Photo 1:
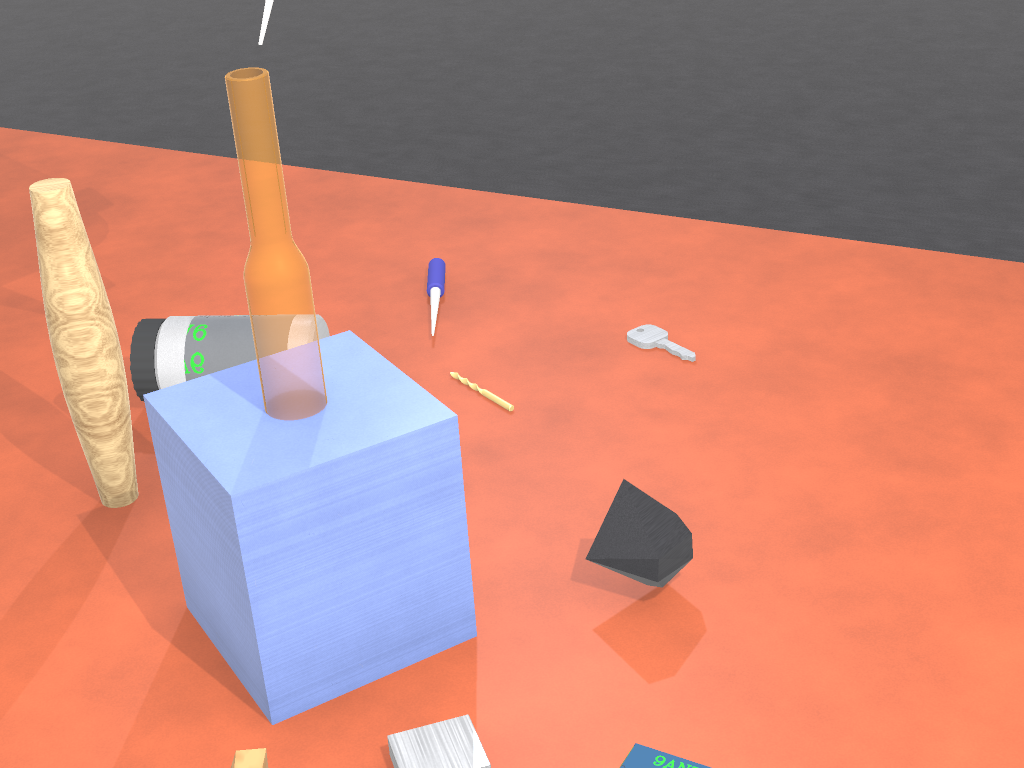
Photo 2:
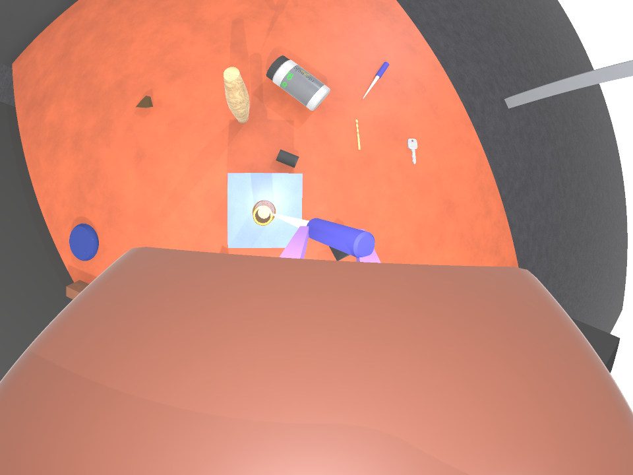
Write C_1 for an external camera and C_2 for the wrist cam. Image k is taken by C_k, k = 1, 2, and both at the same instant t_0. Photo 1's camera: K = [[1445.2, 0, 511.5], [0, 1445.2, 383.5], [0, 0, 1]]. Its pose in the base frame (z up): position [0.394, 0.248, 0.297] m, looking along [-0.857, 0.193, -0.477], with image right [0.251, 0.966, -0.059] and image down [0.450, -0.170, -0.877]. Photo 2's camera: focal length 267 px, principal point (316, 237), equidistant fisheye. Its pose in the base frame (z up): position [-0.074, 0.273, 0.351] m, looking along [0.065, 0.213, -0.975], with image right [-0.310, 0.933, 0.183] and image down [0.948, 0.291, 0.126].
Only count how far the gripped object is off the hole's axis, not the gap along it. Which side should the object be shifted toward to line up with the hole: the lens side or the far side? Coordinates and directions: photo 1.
the lens side
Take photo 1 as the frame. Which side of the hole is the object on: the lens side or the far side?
the far side
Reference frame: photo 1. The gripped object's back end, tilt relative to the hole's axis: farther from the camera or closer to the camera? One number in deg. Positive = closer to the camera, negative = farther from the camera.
-3
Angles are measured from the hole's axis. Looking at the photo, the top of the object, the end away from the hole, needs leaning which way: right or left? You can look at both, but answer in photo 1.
left
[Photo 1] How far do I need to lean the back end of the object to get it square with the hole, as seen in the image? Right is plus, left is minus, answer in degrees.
-20°
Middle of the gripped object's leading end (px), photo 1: (260, 44)
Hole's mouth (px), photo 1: (246, 73)
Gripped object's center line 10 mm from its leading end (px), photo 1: (266, 13)
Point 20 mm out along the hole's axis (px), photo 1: (237, 10)
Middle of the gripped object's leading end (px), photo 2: (272, 214)
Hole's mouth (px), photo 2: (262, 215)
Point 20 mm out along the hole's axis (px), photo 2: (262, 216)
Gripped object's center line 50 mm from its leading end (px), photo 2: (309, 226)
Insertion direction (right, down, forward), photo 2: [-0.18, -0.13, 0.98]
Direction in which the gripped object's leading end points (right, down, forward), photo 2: [-0.50, -0.20, 0.84]
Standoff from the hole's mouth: 8 mm
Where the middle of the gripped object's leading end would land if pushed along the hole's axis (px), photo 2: (272, 213)
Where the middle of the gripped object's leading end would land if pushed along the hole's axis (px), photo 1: (263, 68)
